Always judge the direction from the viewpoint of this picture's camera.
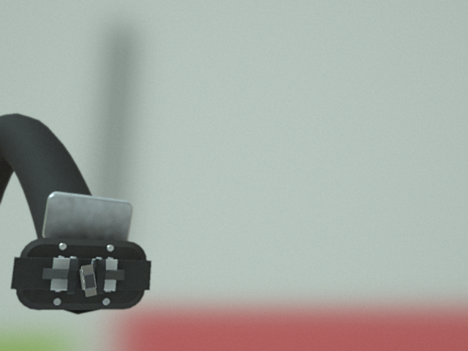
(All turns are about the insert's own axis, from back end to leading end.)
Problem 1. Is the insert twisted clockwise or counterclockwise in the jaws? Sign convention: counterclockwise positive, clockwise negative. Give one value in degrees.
13

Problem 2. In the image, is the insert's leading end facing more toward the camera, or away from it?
toward
